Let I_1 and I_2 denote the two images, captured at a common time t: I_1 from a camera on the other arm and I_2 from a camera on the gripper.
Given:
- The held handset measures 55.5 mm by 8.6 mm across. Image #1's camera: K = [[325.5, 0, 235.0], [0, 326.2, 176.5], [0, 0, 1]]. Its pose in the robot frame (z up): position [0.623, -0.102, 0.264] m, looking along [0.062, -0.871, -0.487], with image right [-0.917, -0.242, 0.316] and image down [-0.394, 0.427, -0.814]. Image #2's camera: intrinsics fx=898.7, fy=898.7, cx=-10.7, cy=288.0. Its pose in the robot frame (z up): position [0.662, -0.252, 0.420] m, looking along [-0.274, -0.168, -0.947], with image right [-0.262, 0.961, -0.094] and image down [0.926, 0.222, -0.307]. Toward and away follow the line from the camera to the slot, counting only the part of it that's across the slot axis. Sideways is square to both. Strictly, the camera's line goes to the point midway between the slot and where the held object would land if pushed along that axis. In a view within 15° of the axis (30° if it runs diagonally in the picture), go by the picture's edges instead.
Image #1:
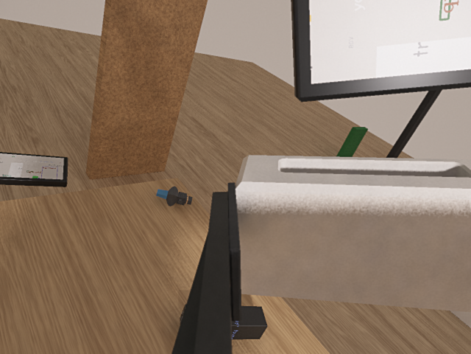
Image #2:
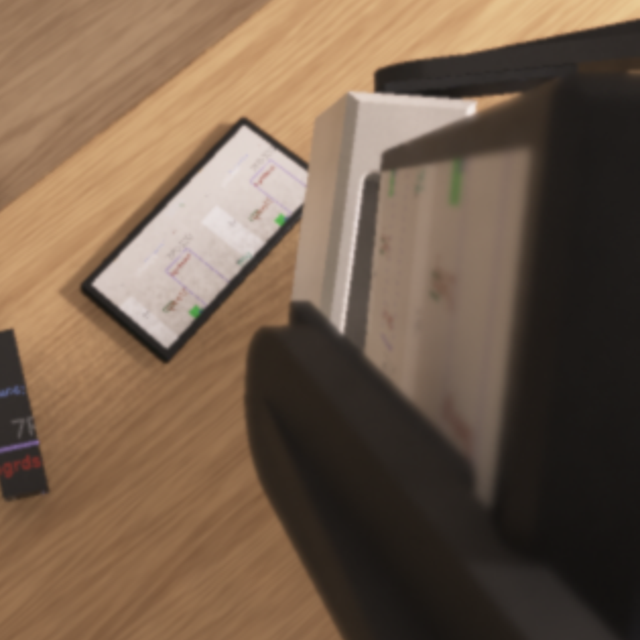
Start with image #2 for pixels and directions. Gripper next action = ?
Swing the held handset's back end 8 degrees right and 4 degrees up in the image, pivoting on its tip. Twist it 3 degrees clockwise, as seen from its back end. Move the held handset 2 mm right and 3 mm down in the image. Then slide it straight in.
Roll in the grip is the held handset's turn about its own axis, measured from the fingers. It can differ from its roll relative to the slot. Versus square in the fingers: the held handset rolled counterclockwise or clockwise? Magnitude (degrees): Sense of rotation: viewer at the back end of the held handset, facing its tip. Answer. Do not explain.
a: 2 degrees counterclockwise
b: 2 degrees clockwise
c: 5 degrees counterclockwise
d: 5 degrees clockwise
d
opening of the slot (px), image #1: [370, 167]
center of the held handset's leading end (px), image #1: [391, 93]
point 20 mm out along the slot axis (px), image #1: [380, 104]
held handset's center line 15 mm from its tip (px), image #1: [393, 38]
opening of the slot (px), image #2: [372, 307]
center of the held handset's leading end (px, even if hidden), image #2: [392, 298]
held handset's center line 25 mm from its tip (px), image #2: [407, 316]
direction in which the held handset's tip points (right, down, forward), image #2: [0.32, -0.11, 0.94]
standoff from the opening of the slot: 23 mm
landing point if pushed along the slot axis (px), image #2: [364, 292]
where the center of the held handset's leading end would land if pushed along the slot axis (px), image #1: [379, 164]
